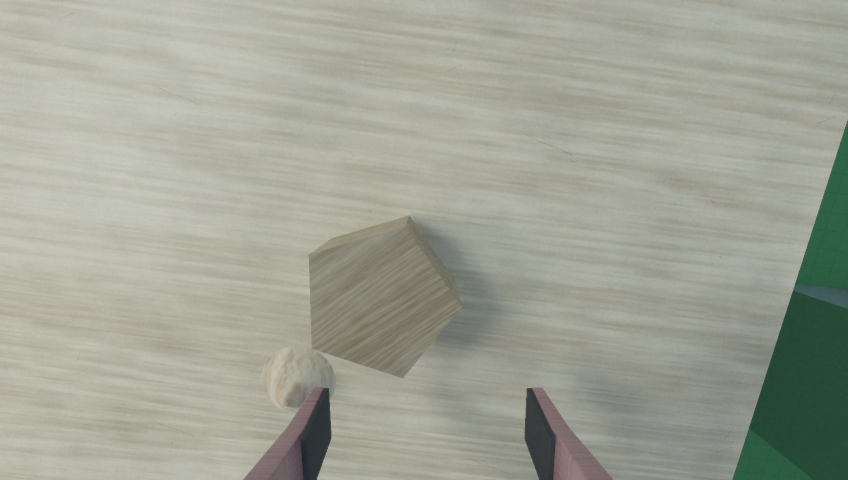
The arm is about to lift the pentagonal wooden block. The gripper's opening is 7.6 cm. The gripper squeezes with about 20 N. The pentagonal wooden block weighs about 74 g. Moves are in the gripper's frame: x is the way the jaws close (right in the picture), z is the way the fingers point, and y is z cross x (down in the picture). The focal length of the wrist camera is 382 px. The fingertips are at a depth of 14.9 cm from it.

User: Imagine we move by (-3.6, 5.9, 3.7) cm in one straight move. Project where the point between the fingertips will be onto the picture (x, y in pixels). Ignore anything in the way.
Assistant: (357, 469)

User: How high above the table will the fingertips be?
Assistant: 2.5 cm

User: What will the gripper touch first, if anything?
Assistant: Nothing

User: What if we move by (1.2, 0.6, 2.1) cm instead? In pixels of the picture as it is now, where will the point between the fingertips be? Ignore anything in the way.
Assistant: (455, 395)

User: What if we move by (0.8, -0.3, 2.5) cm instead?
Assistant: (445, 371)

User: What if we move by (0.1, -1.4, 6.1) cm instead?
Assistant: (428, 319)

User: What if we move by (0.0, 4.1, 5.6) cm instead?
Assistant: (427, 415)

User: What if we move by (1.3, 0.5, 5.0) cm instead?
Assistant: (453, 362)
